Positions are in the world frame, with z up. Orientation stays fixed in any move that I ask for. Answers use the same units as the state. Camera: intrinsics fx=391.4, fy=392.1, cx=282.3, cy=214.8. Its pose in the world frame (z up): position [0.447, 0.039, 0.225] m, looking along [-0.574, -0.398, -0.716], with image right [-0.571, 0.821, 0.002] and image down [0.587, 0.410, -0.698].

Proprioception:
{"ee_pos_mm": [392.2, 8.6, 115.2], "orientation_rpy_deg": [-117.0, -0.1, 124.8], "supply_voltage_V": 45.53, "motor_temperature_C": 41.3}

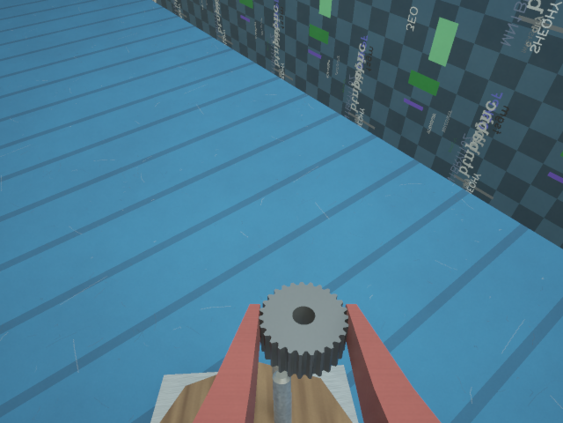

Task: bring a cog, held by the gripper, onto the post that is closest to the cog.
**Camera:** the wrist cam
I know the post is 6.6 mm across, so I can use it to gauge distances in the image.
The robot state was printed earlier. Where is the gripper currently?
[392.2, 8.6, 115.2]
